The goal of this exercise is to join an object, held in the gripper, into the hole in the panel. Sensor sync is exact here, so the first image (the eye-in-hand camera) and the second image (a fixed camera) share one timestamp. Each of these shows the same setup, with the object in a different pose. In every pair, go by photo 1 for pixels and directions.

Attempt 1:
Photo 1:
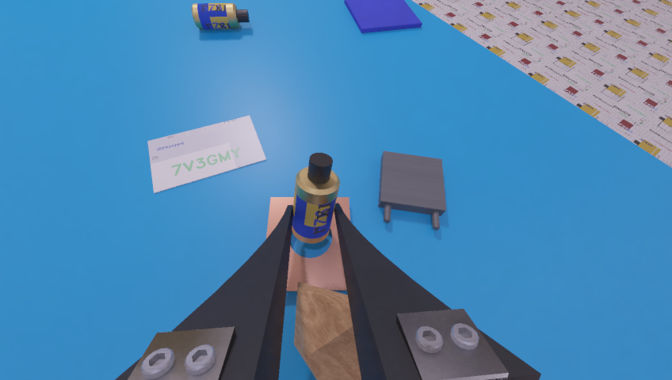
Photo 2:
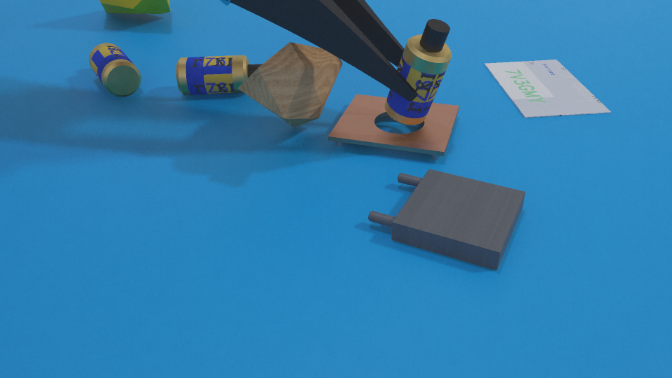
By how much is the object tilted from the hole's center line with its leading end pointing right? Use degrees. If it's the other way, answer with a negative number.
-8
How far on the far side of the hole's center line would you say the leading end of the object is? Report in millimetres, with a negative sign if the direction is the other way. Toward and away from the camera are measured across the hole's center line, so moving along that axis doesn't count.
2.6
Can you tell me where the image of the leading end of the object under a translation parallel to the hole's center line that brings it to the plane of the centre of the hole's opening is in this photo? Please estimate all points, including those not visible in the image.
(310, 233)
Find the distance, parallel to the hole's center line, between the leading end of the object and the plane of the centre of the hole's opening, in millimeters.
5.6 mm

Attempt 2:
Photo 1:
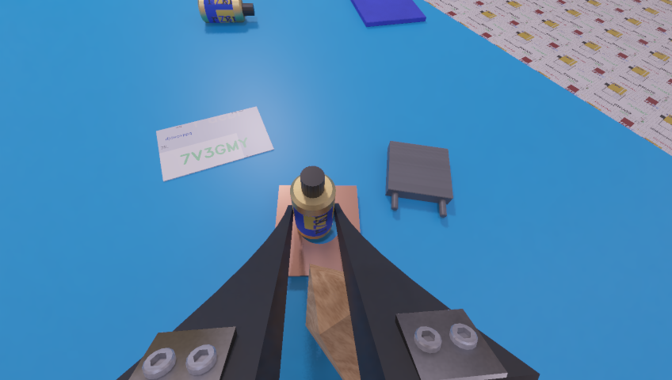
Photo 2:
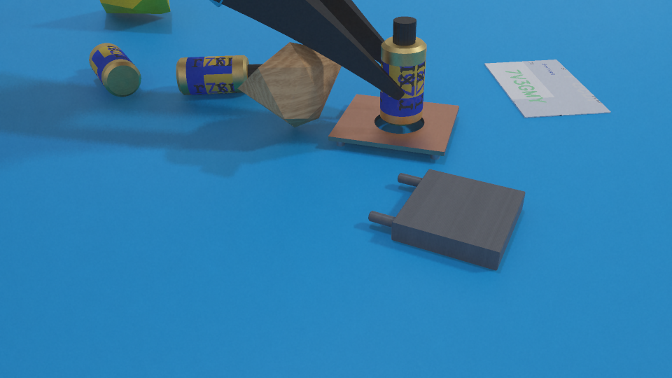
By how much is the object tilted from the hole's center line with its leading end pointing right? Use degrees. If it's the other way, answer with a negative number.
0
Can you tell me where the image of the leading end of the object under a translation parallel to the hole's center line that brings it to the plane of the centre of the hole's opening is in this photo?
(314, 223)
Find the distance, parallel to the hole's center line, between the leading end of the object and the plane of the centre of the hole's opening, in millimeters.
0.8 mm

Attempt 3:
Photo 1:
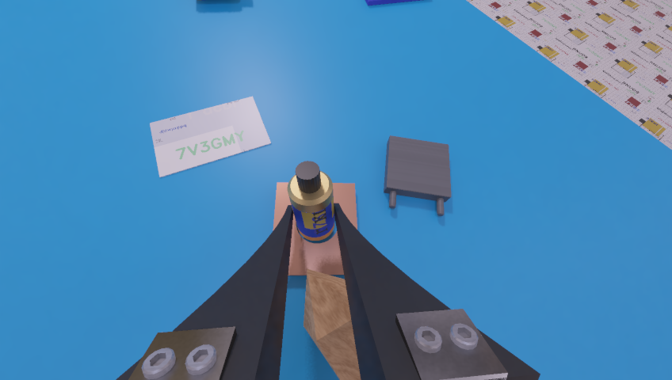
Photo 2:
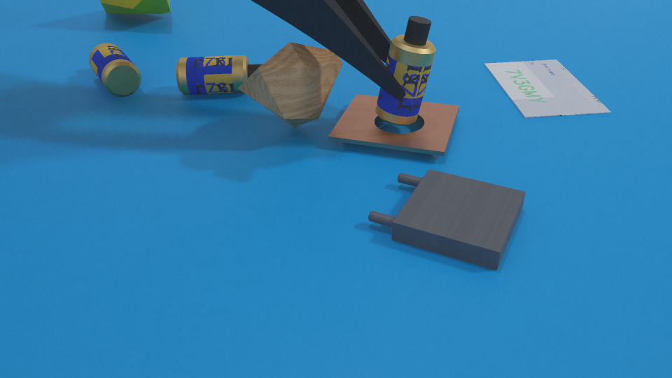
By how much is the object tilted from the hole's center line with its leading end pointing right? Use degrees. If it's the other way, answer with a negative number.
4
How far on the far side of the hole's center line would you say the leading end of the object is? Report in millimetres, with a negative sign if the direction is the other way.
-2.6
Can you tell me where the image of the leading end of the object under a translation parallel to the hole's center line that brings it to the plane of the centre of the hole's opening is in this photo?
(316, 226)
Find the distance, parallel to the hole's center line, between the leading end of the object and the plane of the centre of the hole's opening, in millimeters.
2.2 mm

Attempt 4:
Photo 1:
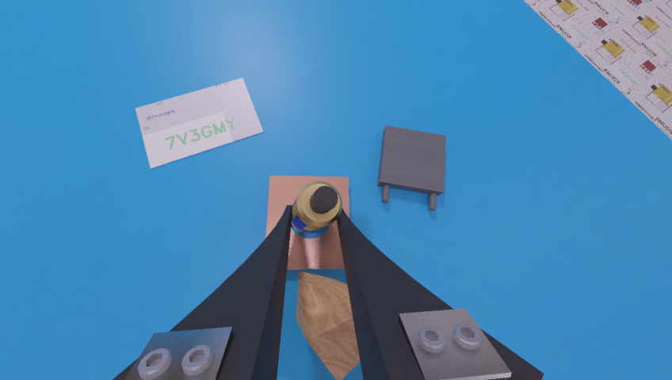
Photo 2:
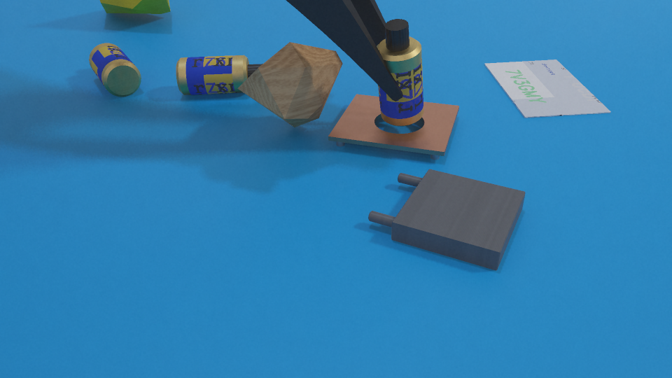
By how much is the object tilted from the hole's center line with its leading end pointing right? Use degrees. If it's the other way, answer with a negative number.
-11
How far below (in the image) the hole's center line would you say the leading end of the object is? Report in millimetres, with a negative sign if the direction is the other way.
-1.2
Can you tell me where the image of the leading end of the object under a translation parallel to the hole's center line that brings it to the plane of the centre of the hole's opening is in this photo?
(307, 215)
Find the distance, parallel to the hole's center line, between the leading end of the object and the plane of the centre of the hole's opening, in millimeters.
3.2 mm

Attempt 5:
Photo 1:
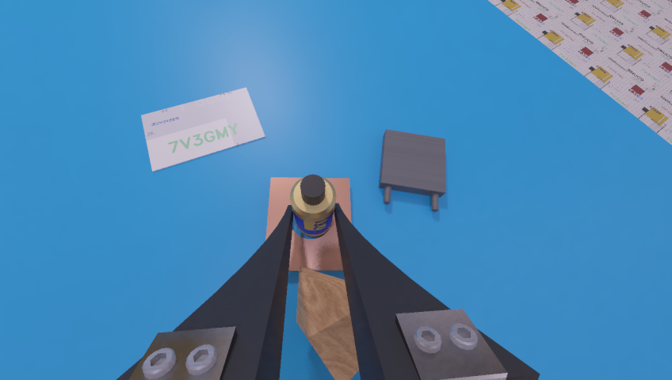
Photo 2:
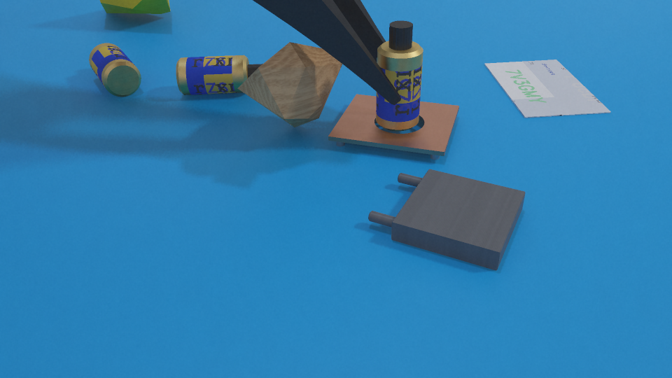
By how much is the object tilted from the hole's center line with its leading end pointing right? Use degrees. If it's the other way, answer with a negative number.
0
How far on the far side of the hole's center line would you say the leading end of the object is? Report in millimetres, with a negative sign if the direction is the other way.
-1.0
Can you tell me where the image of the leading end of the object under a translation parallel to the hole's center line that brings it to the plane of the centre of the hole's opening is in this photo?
(314, 219)
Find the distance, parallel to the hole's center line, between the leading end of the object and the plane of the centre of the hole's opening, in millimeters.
0.2 mm
